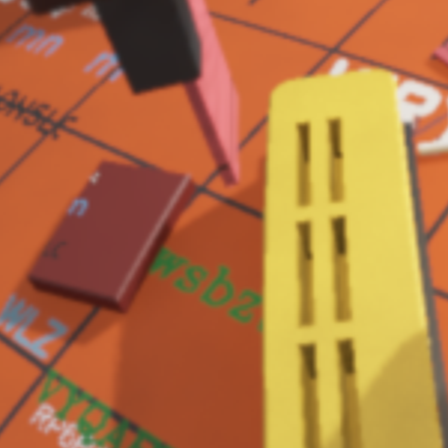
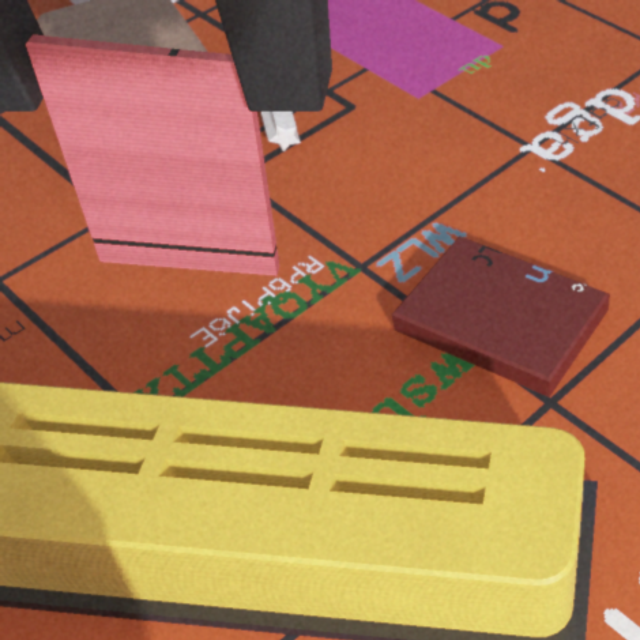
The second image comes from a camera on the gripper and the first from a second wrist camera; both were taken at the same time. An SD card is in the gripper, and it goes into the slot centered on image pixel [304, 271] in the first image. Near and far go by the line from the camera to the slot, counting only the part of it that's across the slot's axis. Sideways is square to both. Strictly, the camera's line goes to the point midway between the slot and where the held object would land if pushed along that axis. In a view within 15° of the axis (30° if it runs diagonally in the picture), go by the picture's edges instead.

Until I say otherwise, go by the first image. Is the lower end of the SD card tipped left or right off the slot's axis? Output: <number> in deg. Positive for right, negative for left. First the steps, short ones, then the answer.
Lower end at (231, 138)
10 mm back along its center line: (211, 87)
If it were straight, that would be at (216, 91)
The difference has a component of 3.6 px left
At about 6.62 px/mm, that's 3.6 / 6.62 = 0.5 mm
Its upper end leans asin(0.5 / 10) = 3° that way, so its lower end points right
Answer: +3
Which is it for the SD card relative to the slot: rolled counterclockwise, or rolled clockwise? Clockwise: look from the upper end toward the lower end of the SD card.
counterclockwise
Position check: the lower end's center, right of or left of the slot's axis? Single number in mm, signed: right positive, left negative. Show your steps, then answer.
Lower end at (231, 138), slot at (304, 271)
Gap along the axis ≈ 36.2 mm
Pushed straight in, it lands at (278, 274)
Its miss has a component of 26.1 px left
Scale that way ≈ 5.24 px/mm
Offset = 26.1 / 5.24 = 5.0 mm
Answer: -5.0
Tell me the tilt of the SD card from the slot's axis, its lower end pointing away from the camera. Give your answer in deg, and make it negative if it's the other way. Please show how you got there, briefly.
Lower end at (231, 138)
10 mm back along its center line: (211, 87)
If it were straight, that would be at (216, 91)
The difference has a component of 4.9 px farther from the camera
At about 4.07 px/mm, that's 4.9 / 4.07 = 1.2 mm
Its upper end leans asin(1.2 / 10) = 7° that way, so its lower end points closer to the camera
Answer: -7
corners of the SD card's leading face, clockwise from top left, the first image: (225, 97), (237, 94), (239, 184), (225, 188)
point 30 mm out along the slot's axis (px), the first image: (271, 161)
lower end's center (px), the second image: (191, 264)
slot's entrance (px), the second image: (248, 440)
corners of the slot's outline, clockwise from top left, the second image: (179, 425), (324, 437), (319, 454), (172, 442)
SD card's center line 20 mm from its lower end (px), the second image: (161, 140)
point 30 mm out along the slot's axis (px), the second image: (192, 321)
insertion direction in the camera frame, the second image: [0.00, 0.59, 0.81]
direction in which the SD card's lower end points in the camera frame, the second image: [-0.11, 0.65, 0.76]
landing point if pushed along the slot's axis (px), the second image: (257, 415)
